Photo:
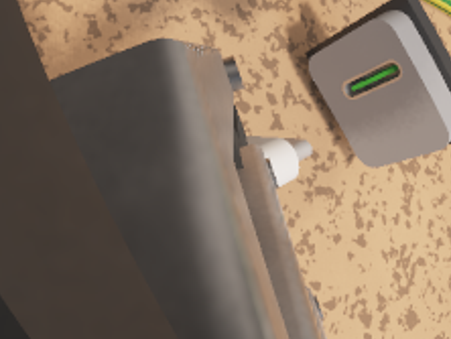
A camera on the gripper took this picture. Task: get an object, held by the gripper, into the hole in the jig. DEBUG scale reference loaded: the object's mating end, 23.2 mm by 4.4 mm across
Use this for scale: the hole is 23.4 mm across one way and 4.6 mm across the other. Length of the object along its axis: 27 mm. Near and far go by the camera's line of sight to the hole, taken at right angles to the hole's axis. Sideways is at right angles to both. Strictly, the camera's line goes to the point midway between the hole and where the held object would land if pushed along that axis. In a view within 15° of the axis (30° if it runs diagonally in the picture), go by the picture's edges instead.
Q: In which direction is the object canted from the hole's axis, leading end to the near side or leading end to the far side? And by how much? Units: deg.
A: far side, 7°

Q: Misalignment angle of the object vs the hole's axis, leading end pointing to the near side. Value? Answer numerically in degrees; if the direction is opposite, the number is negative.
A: -7

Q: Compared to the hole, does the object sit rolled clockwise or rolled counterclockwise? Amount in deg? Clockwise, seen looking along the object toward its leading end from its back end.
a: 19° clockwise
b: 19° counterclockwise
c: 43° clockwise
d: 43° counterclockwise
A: a

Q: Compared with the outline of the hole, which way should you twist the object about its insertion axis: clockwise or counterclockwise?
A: Twist it counterclockwise.

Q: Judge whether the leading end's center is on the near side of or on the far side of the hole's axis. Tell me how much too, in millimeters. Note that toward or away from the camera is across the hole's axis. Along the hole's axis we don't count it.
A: far side, 1.3 mm

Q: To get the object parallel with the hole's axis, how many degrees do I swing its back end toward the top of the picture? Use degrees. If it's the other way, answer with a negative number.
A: -6

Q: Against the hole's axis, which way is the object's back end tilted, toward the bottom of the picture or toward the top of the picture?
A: up

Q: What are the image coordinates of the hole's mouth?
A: (370, 80)

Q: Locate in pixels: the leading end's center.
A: (276, 145)

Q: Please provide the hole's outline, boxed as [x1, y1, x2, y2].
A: [342, 60, 402, 98]

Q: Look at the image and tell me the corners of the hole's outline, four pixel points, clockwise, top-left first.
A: (342, 85), (394, 60), (402, 75), (349, 98)

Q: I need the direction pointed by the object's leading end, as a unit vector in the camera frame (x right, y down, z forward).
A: [0.71, -0.31, 0.63]

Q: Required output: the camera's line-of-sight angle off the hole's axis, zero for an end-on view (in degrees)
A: 41°

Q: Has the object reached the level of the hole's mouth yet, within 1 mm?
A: no

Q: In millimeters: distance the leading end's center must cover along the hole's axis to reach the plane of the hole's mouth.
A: 40.7 mm

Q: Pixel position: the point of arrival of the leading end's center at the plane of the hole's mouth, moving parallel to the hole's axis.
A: (368, 82)
